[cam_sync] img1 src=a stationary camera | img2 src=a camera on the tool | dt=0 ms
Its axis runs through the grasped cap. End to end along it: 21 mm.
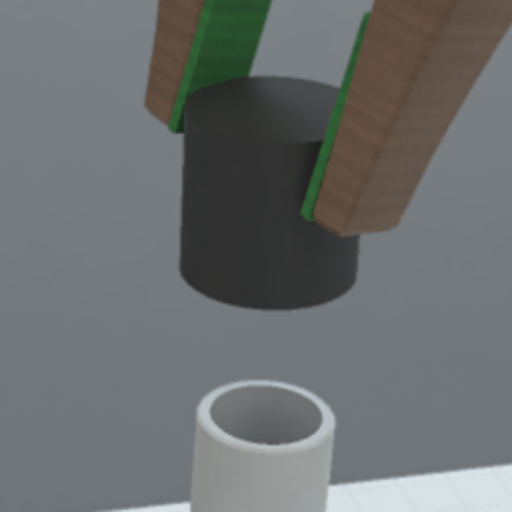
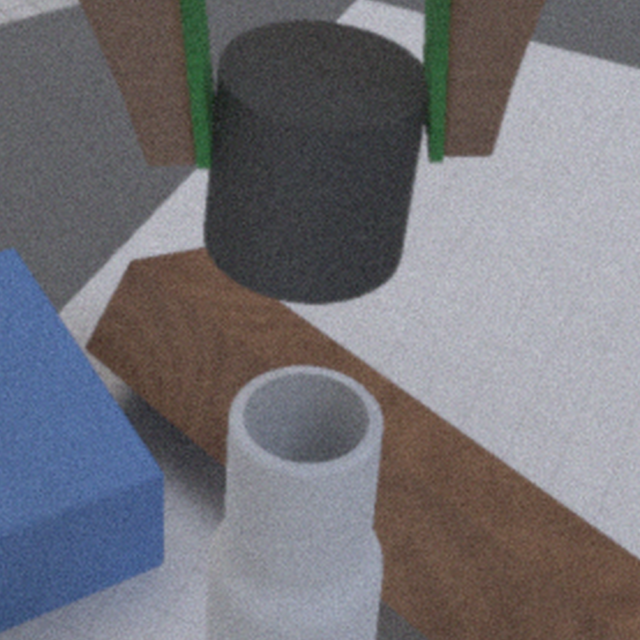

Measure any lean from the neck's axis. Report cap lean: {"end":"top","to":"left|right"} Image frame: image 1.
{"end":"top","to":"left"}
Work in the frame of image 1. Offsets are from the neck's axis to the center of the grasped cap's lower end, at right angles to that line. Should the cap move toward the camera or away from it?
away
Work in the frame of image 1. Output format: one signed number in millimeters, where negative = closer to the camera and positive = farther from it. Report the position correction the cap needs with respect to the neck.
3.5
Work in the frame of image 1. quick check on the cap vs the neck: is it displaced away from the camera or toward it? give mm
toward the camera, 3.5 mm
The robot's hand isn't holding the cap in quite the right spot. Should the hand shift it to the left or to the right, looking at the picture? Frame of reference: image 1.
It should shift it to the right.
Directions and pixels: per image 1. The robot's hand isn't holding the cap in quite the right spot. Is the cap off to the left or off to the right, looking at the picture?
It's off to the left.
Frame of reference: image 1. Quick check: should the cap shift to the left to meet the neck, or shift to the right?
It should shift to the right.
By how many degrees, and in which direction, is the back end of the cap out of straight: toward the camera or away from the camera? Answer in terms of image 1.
2°, away from the camera
